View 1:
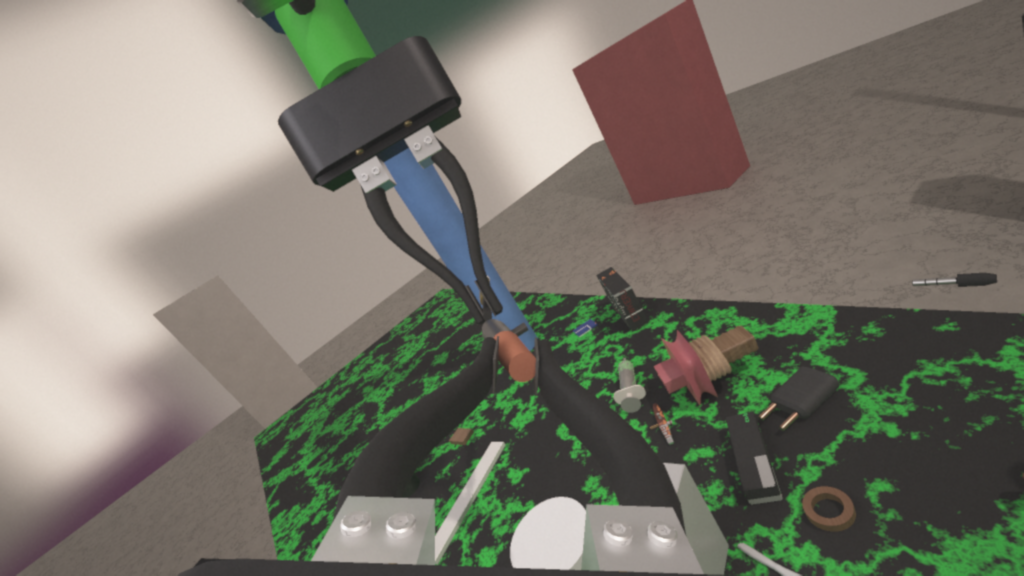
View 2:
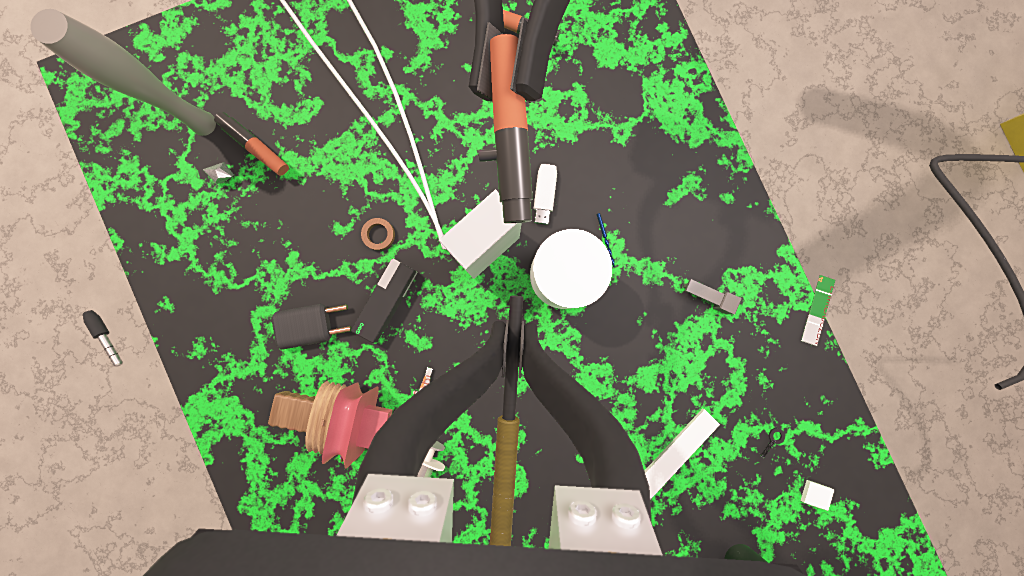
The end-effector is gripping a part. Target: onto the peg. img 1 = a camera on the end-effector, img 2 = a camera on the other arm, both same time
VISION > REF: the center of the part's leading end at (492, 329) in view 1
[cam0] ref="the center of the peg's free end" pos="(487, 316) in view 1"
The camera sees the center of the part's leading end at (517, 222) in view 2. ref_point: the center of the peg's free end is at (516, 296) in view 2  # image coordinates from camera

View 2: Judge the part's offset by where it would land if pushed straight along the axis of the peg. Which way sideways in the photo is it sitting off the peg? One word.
left

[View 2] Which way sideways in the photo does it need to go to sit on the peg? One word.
right
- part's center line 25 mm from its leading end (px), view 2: (513, 160)
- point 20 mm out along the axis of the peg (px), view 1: (488, 324)
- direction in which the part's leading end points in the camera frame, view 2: [0.07, 0.99, 0.08]
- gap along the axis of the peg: 30.5 mm

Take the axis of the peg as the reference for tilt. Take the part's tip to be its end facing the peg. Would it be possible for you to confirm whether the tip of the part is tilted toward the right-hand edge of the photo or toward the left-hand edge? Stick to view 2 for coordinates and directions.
It is tilted toward the right-hand edge.
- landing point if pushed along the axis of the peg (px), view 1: (490, 316)
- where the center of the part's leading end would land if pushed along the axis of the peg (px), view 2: (513, 295)

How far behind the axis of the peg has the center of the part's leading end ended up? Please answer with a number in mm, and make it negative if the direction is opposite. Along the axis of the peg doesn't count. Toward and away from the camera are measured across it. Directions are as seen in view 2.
1.1
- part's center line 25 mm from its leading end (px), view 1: (501, 340)
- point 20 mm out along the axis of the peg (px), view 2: (520, 248)

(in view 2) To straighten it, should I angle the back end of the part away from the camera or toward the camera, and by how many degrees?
Toward the camera, 2 degrees

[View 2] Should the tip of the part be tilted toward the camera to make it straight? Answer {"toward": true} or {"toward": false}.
{"toward": false}
